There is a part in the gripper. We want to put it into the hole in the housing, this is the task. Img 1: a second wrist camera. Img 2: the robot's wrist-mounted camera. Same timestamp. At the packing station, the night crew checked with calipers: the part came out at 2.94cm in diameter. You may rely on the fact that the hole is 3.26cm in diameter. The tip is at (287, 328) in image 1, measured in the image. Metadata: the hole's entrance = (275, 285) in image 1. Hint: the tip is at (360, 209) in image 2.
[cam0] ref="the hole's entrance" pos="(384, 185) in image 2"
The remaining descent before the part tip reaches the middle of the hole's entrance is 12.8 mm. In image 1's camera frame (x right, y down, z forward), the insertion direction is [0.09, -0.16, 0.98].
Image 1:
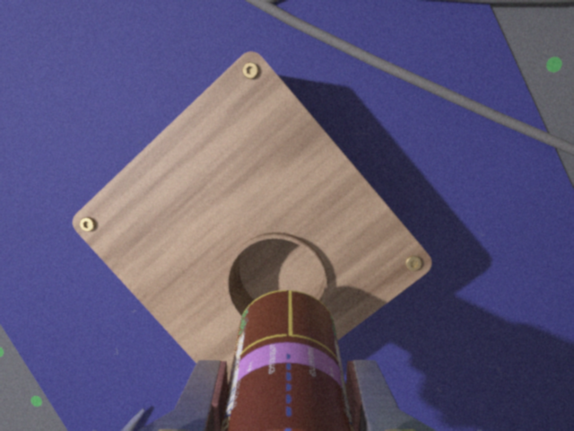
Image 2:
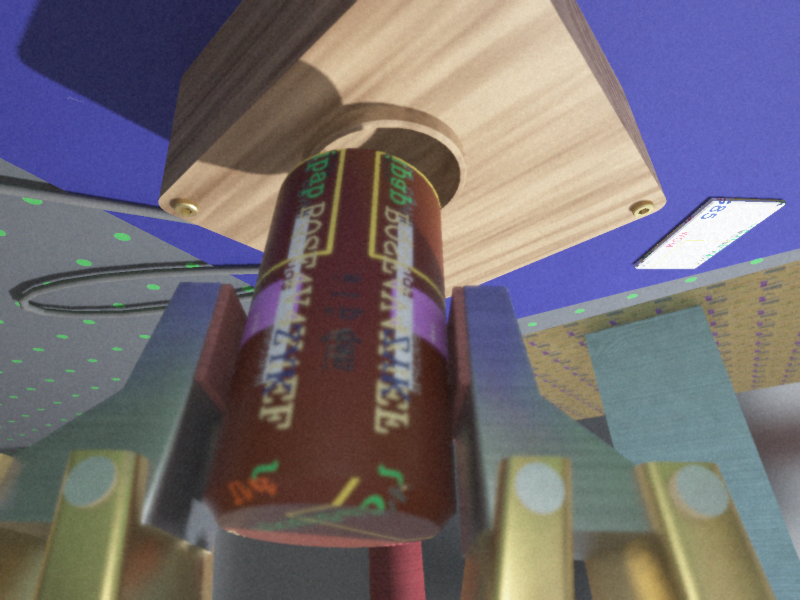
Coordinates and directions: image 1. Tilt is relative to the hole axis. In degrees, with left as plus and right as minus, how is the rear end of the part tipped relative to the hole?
-7°
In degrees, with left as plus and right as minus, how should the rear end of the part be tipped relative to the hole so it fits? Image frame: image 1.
+7°
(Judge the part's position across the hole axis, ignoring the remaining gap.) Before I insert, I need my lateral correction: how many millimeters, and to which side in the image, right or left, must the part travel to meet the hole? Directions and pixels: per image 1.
7 mm, left
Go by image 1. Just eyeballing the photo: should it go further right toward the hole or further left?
It should go further left.
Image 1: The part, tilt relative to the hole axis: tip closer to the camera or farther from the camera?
closer
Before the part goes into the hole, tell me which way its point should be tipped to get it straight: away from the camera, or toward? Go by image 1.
Away
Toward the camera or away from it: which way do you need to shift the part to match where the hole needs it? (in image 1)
Toward
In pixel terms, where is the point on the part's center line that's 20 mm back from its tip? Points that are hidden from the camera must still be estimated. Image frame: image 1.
(287, 373)
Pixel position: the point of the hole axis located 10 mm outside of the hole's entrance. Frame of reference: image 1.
(272, 296)
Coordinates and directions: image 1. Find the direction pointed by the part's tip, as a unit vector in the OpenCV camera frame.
[0.00, -0.34, 0.94]
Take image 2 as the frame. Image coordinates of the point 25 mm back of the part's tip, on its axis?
(349, 322)
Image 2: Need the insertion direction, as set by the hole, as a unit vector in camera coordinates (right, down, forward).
[-0.07, -0.90, 0.43]
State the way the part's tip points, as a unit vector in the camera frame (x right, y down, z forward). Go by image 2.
[0.01, -0.81, 0.59]
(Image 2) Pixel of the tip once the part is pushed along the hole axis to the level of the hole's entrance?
(358, 155)
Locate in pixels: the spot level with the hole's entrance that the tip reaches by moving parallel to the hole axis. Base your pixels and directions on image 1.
(290, 312)
